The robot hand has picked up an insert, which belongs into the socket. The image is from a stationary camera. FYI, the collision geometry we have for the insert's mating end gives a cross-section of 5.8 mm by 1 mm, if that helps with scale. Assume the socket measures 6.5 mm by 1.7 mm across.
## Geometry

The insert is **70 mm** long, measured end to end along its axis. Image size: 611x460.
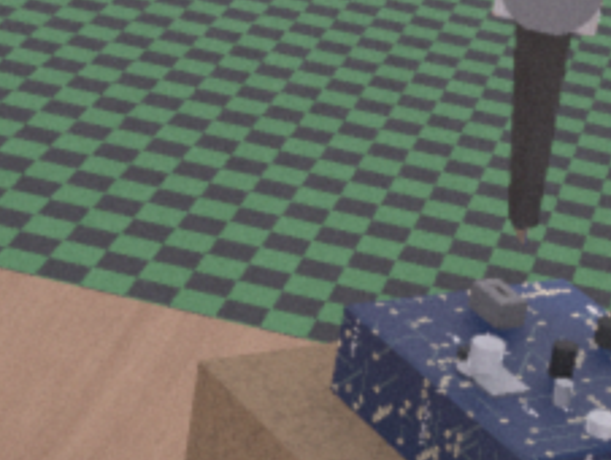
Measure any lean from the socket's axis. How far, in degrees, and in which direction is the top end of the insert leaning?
4° to the left
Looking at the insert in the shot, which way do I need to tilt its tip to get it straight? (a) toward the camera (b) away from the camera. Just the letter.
a
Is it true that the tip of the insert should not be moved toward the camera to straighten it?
No
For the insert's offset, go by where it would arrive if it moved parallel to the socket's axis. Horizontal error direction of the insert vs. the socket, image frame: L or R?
R
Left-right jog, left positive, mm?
2.1 mm
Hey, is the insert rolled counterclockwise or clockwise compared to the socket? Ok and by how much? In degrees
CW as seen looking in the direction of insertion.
Unclear from this view: somewhere between 23° clockwise and 22° counterclockwise. I'd look again from closer, or from another side.
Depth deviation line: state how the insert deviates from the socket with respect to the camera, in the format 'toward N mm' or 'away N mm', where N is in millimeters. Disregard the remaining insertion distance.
toward 2.4 mm
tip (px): (521, 237)
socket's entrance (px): (500, 290)
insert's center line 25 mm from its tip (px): (531, 143)
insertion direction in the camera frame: [-0.16, 0.89, 0.42]
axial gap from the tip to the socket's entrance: 13.6 mm
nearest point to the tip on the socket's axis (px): (512, 231)
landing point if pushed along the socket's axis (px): (509, 296)
